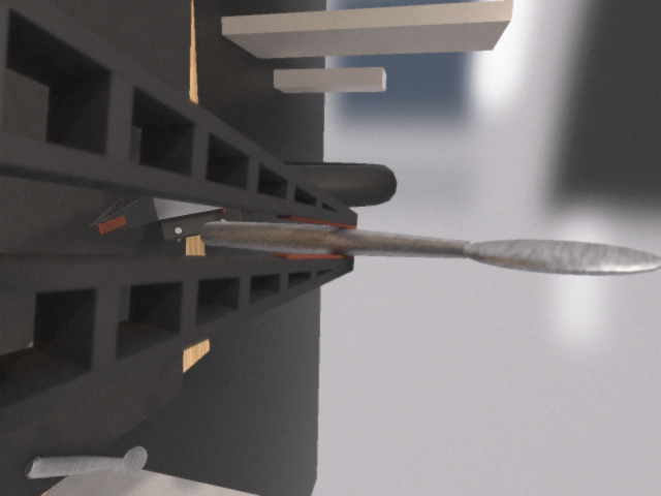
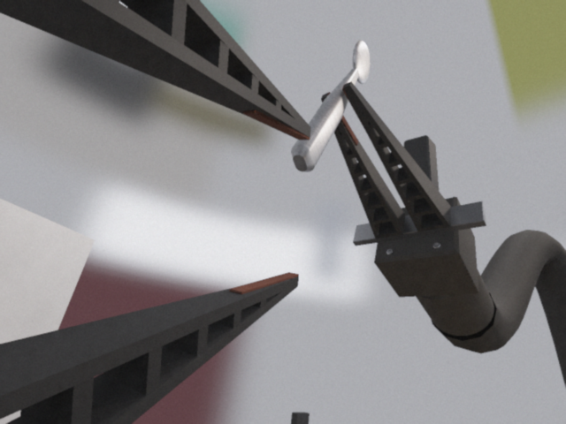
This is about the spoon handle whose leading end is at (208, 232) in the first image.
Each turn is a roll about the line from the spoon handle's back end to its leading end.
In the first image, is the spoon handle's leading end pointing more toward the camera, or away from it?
Away
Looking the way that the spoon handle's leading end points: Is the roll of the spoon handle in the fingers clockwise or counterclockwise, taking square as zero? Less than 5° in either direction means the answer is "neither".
Counterclockwise
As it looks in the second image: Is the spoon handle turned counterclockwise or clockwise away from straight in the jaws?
Clockwise
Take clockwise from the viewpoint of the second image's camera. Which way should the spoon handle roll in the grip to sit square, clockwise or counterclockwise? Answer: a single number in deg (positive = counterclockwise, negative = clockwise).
12
